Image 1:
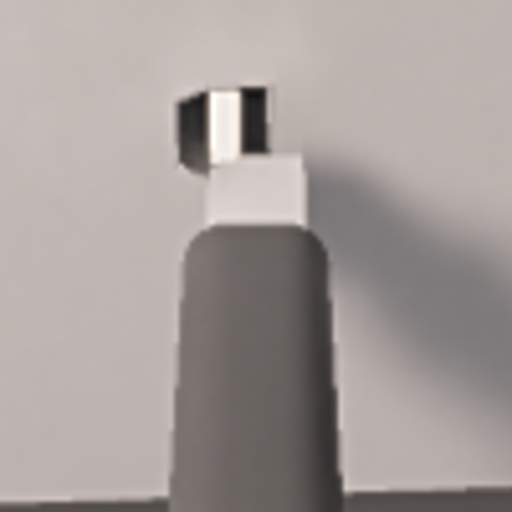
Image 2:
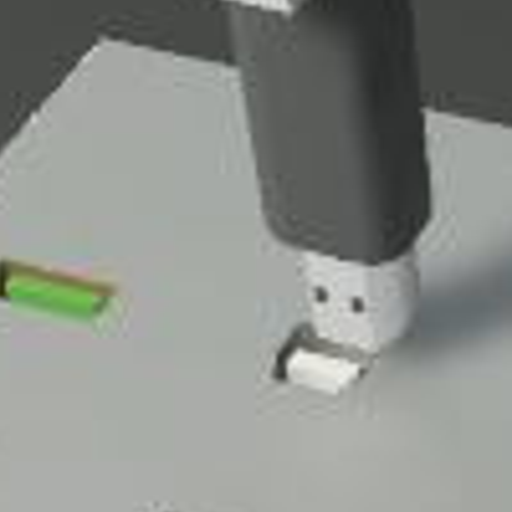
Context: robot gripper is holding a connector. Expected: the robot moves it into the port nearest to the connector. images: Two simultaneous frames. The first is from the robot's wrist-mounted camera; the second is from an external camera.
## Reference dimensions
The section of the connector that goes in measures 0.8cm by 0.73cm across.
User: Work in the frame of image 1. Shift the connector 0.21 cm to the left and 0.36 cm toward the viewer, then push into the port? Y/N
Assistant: No. Tilt the connector's rear end 3 degrees to the right, pivoting on its tip. Then make that move, and slide it straight in.
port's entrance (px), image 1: [225, 132]
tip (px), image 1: [256, 197]
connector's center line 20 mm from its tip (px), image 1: [256, 370]
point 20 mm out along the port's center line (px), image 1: [233, 285]
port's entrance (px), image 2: [322, 359]
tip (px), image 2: [364, 318]
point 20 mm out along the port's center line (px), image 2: [294, 184]
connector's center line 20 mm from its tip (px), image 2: [340, 147]
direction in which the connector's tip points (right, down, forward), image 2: [0.02, 0.67, 0.74]
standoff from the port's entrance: 0.39 cm
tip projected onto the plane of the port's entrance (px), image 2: [368, 351]
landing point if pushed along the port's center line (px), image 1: [253, 170]
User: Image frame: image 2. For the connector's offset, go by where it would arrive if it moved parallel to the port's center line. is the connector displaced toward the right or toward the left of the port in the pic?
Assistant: toward the right
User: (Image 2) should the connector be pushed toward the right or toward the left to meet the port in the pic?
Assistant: toward the left
